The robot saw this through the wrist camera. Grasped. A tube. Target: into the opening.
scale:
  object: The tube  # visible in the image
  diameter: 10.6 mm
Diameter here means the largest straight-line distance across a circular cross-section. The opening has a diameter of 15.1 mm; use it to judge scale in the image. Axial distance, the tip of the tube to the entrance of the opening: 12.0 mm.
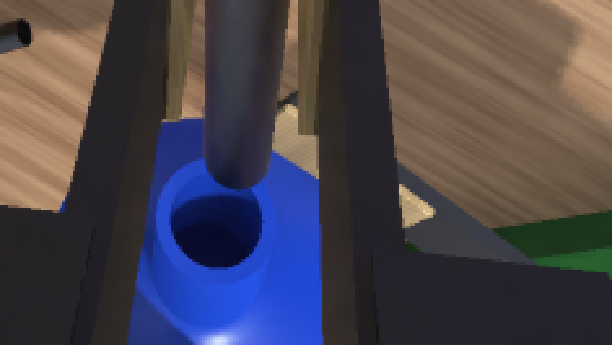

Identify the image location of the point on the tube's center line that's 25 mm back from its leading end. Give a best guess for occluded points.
(240, 99)

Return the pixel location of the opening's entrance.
(216, 219)

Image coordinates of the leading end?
(237, 155)

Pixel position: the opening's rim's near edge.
(206, 267)

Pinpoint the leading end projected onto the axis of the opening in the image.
(220, 197)

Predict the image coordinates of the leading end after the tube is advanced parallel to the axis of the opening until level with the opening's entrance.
(232, 179)

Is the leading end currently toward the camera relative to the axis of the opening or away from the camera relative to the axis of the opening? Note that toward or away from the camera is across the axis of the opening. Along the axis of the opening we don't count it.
away
